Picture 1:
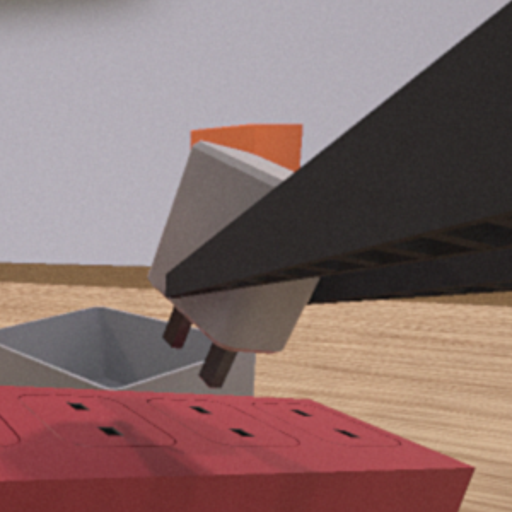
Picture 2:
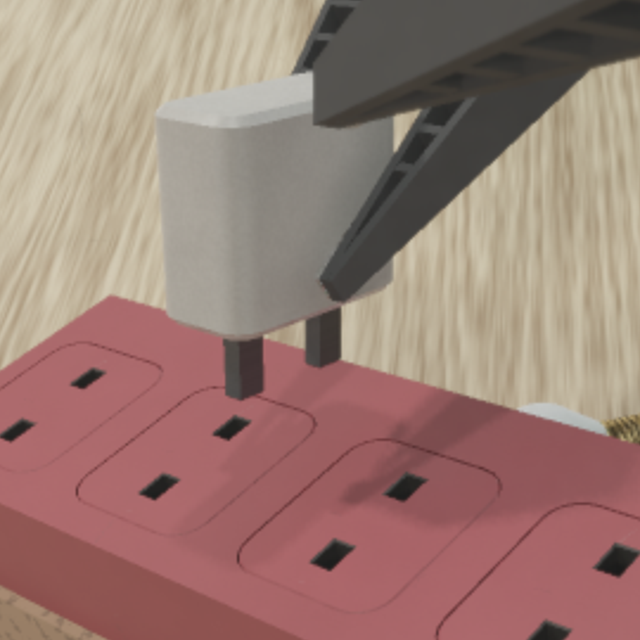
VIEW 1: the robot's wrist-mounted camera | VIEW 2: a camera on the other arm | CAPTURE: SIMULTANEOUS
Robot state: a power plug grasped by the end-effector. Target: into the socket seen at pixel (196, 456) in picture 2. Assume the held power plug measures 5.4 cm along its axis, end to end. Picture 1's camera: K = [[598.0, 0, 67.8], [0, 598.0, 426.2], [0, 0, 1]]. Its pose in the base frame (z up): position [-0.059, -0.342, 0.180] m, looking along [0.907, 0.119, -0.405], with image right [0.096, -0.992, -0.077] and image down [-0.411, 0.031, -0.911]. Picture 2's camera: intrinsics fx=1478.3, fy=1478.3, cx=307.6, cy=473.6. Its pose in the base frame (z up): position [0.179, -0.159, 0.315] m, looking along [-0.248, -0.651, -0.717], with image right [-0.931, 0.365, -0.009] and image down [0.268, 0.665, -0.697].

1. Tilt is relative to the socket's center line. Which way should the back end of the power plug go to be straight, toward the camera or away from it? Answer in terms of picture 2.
Toward the camera, by 10°.
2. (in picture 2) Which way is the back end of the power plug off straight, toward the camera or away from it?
Away from the camera, by 10°.
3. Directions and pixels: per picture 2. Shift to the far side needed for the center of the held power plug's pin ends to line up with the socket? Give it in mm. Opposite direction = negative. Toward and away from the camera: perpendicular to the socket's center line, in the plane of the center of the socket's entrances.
13.1
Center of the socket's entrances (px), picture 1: (219, 420)
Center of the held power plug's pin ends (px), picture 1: (189, 362)
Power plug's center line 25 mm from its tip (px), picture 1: (223, 281)
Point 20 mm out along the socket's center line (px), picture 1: (234, 361)
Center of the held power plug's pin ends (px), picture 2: (285, 379)
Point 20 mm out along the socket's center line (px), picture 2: (171, 376)
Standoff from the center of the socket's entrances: 20.3 mm
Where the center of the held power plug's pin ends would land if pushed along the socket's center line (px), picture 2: (306, 463)
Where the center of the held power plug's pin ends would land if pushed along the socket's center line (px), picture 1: (174, 429)
